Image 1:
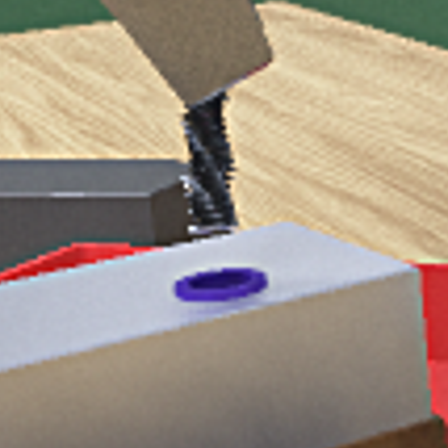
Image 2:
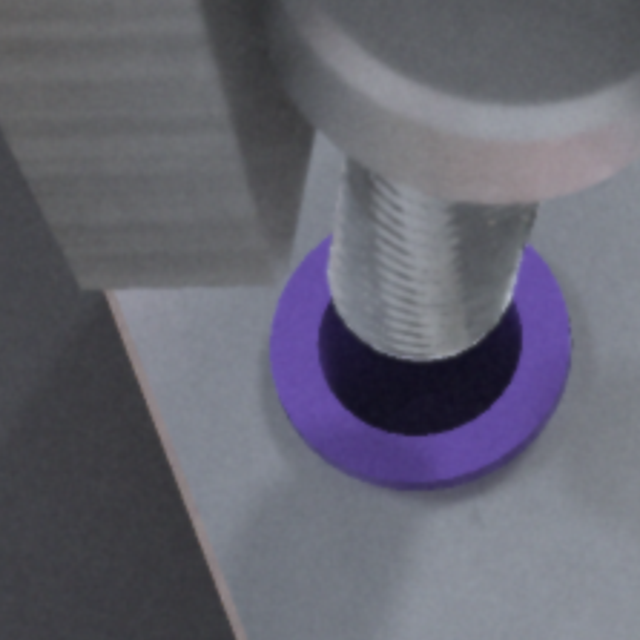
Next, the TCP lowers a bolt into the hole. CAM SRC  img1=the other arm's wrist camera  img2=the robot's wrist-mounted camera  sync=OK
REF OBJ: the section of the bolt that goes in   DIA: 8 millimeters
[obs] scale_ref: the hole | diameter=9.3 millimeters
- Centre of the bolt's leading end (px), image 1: (214, 229)
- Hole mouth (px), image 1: (220, 280)
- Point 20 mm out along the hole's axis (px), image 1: (205, 148)
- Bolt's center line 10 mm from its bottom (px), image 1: (208, 161)
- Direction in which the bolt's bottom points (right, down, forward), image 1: [0.07, 1.00, 0.06]
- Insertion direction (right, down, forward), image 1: [0.07, 0.97, 0.23]
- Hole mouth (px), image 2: (420, 340)
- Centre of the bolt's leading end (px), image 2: (419, 276)
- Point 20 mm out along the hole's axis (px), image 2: (372, 156)
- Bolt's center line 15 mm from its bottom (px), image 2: (451, 141)
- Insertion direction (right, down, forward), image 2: [-0.07, 0.38, 0.92]
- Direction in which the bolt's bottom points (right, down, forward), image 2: [-0.24, 0.34, 0.91]
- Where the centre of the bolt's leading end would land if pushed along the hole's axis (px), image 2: (435, 340)
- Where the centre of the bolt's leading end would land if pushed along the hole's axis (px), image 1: (220, 279)

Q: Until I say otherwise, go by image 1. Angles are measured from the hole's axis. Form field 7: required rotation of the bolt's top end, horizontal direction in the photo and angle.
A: Left, 2°

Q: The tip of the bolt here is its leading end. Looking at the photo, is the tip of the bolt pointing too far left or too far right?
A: It's pointing too far left.

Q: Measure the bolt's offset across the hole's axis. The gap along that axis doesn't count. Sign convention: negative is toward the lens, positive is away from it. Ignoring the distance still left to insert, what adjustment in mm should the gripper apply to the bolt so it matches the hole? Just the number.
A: -0.7

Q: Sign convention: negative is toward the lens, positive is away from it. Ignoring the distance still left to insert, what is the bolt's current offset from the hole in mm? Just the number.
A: 0.7

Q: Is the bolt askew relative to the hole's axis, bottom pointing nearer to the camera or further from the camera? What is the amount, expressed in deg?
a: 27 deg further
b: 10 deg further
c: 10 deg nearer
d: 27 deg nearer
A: c
